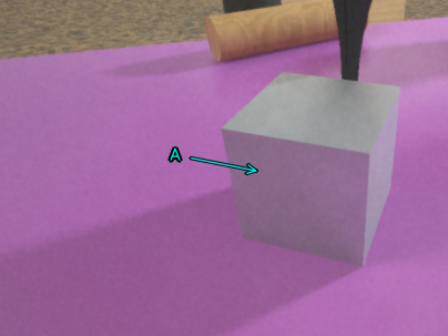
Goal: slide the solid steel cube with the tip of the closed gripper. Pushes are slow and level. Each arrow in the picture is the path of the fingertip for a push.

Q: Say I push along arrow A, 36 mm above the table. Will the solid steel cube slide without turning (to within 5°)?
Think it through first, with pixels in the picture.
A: The push goes from (190, 158) to (255, 170).
In the picture, it goes mostly right.
The center of mass is at (320, 163). Projected to the push's height, it's at (319, 151).
The push's line passes below the center of mass.
Pushing right, below the center of mass, turns it counterclockwise.
Answer: No.
